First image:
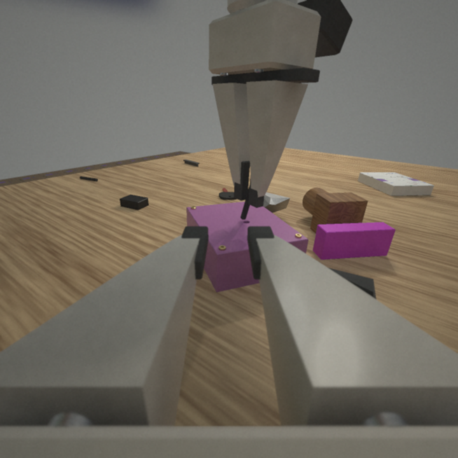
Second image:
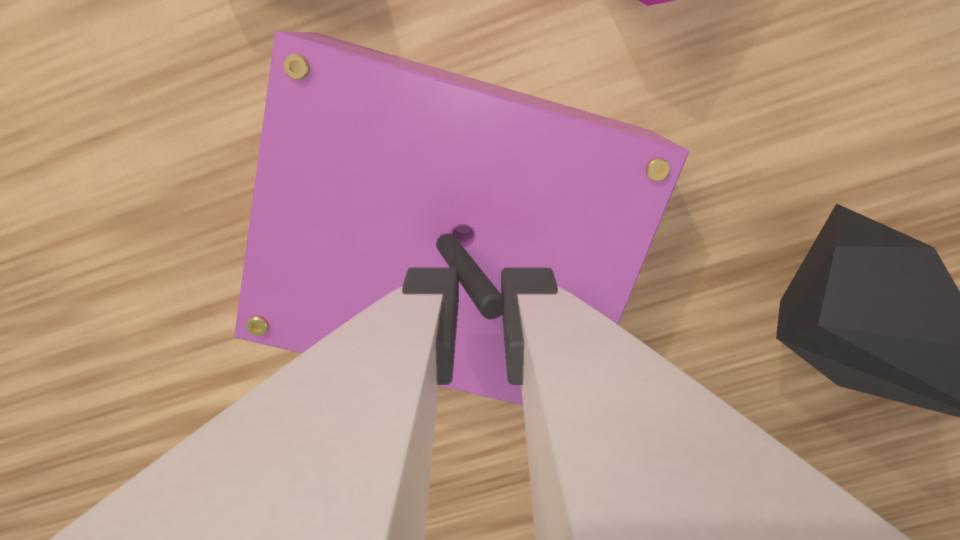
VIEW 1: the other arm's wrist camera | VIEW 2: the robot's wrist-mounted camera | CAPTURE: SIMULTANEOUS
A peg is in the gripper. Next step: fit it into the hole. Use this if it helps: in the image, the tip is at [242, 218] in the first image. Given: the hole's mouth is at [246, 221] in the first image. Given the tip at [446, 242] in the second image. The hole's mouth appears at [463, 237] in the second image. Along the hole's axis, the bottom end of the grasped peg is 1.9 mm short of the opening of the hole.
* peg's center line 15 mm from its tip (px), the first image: [247, 204]
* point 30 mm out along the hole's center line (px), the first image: [248, 187]
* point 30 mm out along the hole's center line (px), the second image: [458, 290]
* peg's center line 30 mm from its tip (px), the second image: [487, 298]
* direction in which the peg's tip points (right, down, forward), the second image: [-0.30, -0.37, 0.88]
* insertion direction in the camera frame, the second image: [0.00, -0.37, 0.93]
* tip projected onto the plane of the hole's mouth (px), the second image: [446, 240]
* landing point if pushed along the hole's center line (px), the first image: [242, 220]
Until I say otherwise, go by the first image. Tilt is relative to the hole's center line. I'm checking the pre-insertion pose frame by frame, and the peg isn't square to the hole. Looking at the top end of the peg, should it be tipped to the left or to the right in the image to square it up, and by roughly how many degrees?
To the left, about 10°
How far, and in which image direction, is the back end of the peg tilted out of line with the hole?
10° to the right
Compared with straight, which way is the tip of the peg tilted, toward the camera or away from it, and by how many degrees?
Away from the camera, 14°
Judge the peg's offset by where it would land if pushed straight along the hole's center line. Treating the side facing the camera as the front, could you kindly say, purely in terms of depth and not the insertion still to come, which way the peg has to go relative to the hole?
Toward the front
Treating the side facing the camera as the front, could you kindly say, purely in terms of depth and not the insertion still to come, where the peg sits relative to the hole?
Behind it
